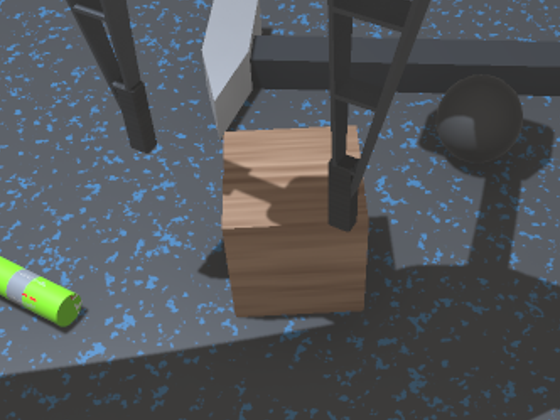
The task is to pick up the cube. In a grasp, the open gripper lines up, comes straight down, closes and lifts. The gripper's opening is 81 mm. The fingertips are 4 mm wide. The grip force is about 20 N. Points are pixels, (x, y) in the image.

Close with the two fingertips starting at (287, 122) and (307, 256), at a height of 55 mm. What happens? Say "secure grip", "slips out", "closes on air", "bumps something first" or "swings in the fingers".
secure grip
